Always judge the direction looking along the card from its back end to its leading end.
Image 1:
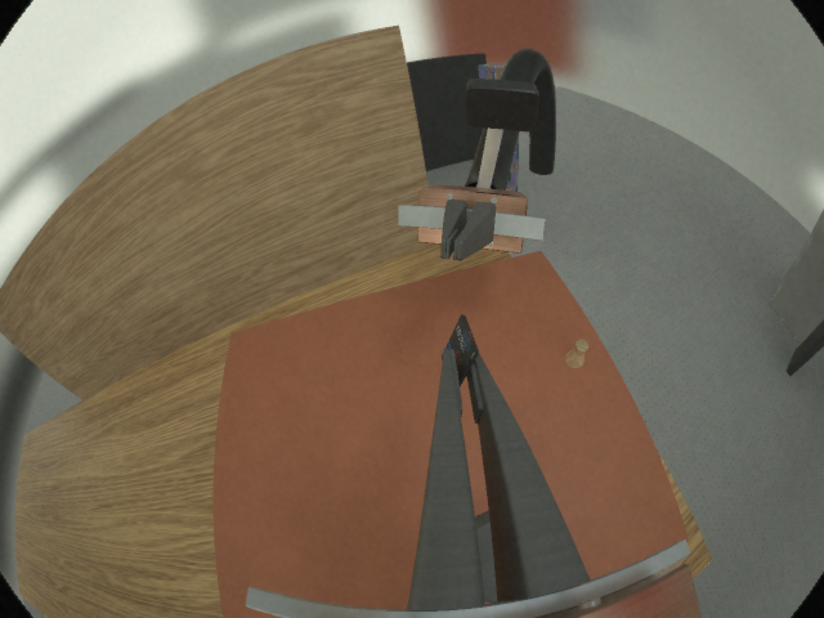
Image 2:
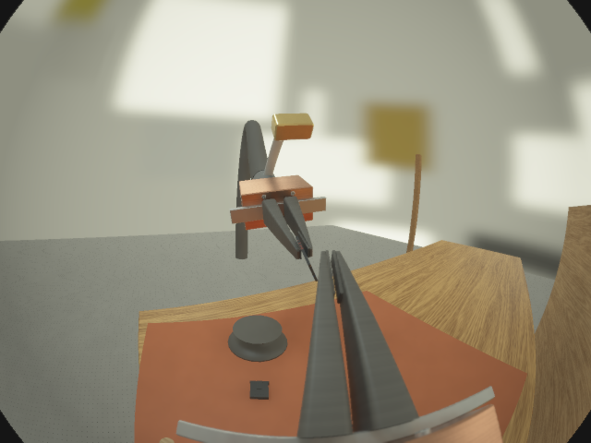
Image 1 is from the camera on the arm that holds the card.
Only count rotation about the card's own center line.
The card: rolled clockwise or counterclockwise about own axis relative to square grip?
Clockwise
